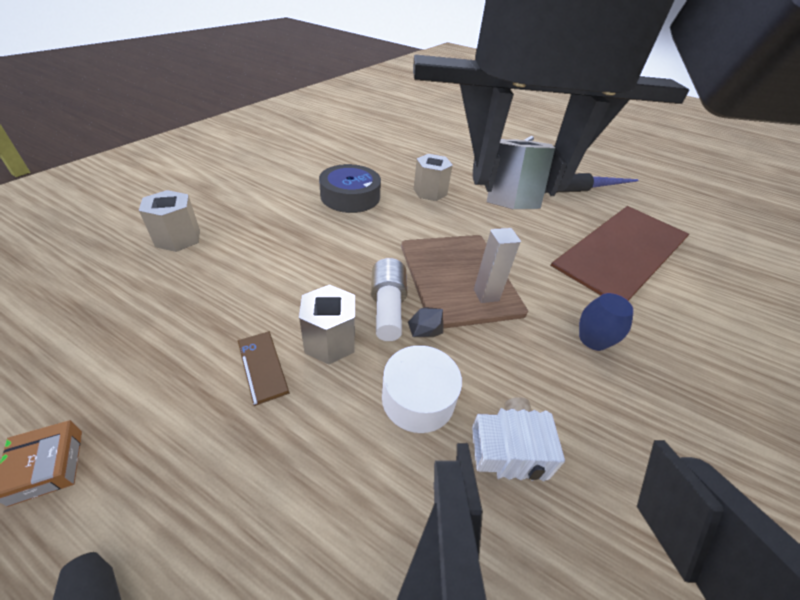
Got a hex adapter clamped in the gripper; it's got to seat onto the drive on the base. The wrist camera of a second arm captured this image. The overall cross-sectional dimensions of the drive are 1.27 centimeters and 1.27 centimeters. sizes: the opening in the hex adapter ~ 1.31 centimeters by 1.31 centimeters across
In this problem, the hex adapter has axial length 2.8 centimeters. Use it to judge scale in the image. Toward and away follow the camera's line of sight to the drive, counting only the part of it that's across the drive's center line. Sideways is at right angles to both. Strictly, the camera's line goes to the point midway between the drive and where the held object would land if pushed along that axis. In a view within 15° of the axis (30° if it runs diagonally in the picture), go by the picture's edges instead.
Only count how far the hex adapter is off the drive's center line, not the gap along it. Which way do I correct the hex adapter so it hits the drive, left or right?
right

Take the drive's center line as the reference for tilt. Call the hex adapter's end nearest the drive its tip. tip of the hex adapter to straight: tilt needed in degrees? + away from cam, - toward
+14.4°

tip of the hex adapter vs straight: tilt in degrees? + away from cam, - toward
-14.4°

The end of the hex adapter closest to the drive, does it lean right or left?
It leans right.

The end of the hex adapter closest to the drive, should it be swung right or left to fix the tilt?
It should be swung left.

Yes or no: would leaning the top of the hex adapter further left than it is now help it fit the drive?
no
